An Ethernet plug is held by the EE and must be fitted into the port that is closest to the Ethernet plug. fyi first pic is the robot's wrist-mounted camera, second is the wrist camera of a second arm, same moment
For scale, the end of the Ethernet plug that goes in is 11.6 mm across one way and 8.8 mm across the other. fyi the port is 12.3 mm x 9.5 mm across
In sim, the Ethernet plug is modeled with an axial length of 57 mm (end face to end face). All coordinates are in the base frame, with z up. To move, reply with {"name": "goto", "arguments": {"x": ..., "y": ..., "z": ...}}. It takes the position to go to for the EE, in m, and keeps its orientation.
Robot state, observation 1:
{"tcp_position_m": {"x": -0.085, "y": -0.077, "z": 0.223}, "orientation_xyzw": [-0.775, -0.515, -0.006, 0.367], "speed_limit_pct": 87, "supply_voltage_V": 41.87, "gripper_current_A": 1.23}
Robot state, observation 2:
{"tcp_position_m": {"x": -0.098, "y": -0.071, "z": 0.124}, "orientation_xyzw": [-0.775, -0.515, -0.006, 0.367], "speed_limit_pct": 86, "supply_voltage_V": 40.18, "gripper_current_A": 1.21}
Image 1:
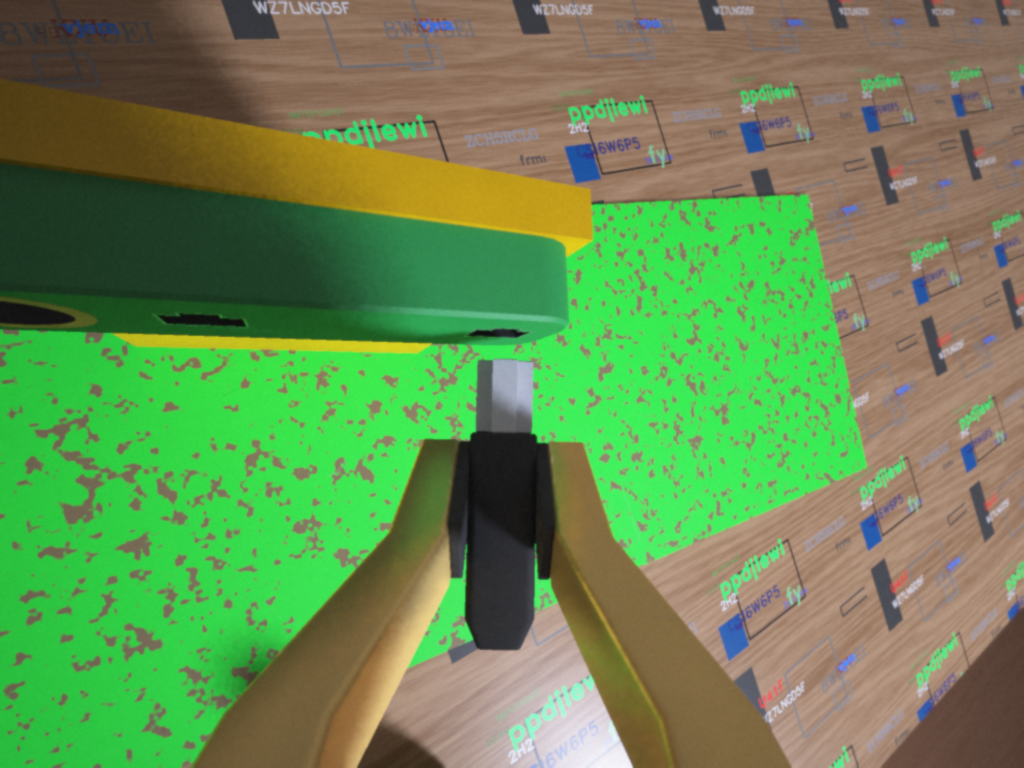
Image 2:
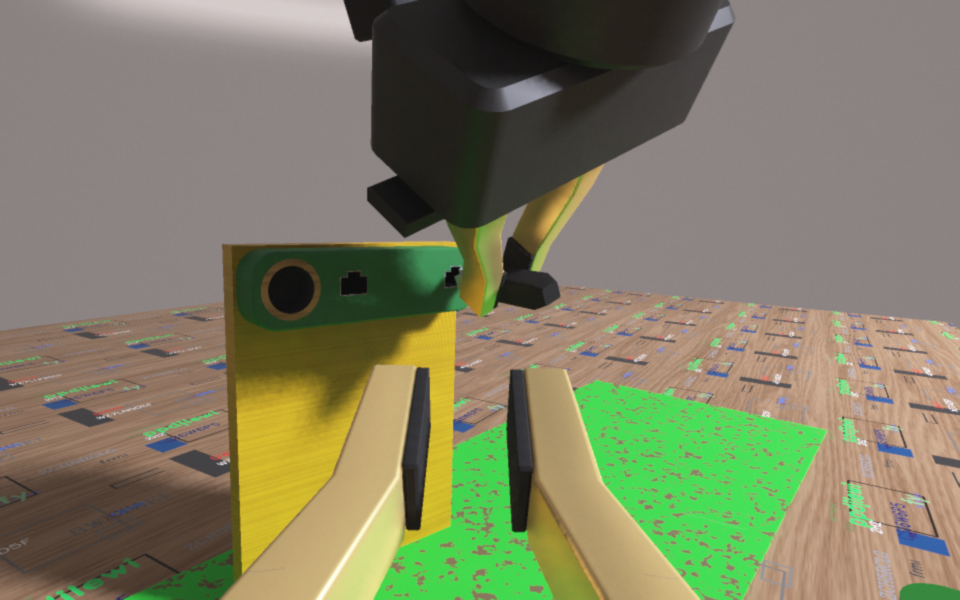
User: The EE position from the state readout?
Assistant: {"x": -0.098, "y": -0.071, "z": 0.124}

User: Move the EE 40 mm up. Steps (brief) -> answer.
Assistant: Now at {"x": -0.098, "y": -0.071, "z": 0.124}
Move by {"x": 0.000, "y": 0.000, "z": 0.040}
x: -0.098 + 0.000 = -0.098
y: -0.071 + 0.000 = -0.071
z: 0.124 + 0.040 = 0.164
So: {"name": "goto", "arguments": {"x": -0.098, "y": -0.071, "z": 0.164}}

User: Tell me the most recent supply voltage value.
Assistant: 40.18 V
